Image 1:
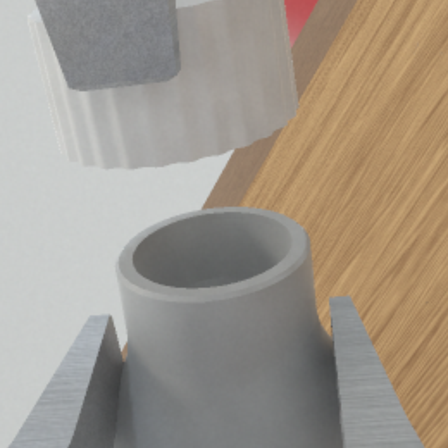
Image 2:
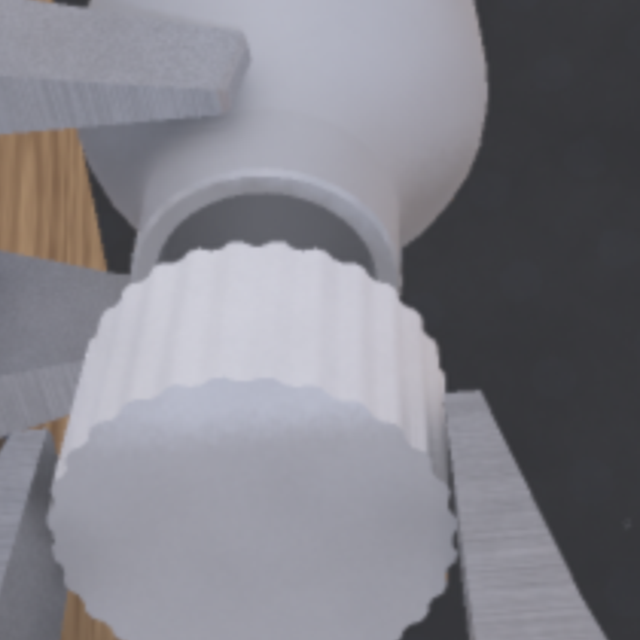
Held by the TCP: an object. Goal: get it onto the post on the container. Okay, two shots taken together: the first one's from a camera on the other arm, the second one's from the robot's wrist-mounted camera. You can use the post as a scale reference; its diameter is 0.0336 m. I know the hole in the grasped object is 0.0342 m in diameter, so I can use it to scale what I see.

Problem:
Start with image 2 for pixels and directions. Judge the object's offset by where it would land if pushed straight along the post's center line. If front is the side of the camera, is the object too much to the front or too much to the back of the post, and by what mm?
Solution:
Too much to the front, 3 mm.
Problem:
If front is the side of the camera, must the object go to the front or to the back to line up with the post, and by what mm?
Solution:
To the back, 3 mm.
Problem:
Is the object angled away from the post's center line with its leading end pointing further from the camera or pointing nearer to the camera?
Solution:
Further
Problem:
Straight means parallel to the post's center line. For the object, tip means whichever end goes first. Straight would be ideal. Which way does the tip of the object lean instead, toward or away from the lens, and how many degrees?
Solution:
Away from the lens, 3°
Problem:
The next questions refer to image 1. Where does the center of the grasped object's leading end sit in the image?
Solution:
(179, 122)
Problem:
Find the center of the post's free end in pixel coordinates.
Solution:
(212, 246)
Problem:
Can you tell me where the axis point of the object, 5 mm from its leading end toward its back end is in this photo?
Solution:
(174, 93)
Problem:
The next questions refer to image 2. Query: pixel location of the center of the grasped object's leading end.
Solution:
(263, 391)
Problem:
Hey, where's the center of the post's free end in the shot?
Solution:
(266, 284)
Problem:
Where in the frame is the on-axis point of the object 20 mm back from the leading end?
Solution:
(252, 526)
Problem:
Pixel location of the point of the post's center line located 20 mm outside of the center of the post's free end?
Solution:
(258, 396)
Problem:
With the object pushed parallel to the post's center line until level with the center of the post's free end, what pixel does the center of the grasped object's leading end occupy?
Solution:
(271, 266)
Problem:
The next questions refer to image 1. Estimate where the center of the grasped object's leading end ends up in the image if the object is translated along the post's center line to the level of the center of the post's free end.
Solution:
(197, 244)
